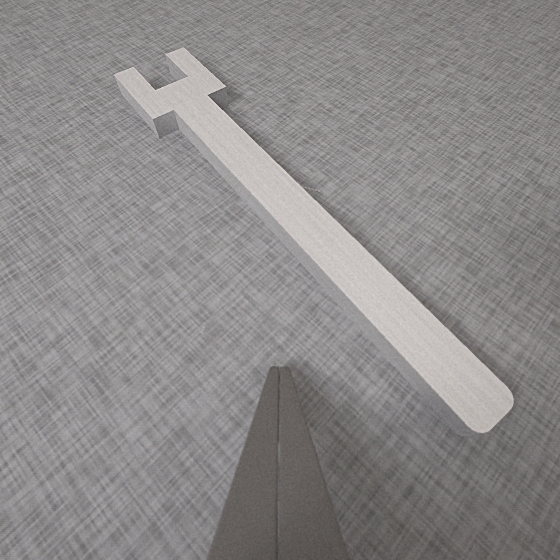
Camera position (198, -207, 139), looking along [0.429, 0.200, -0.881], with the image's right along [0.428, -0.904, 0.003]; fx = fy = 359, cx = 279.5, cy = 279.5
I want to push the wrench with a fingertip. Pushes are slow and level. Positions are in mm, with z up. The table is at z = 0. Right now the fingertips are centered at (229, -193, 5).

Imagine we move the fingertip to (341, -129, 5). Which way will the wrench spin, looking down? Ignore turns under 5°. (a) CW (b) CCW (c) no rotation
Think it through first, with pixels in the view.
The push goes from (279, 371) to (260, 133).
In the view, it goes mostly up.
The center of mass is at (261, 183).
The push's line passes through the center of mass.
Pushing up, through the center of mass, slides it with almost no turn.
Answer: c

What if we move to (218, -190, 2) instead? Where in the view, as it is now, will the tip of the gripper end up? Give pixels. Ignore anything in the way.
(259, 395)

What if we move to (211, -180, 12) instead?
(222, 395)

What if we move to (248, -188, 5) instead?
(289, 321)

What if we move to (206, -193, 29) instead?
(244, 422)

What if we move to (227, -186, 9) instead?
(258, 363)
